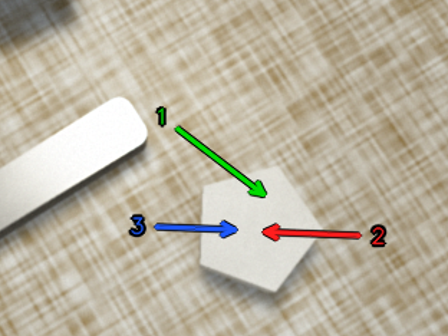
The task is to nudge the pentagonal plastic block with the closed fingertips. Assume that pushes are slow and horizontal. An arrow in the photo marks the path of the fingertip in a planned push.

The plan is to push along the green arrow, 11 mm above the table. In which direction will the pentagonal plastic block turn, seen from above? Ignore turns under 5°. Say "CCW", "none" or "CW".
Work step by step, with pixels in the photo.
The push goes from [177, 128] to [263, 194].
In the photo, it goes mostly right.
The center of mass is at [252, 229].
The push's line passes above the center of mass.
Pushing right, above the center of mass, turns it clockwise.
Answer: CW
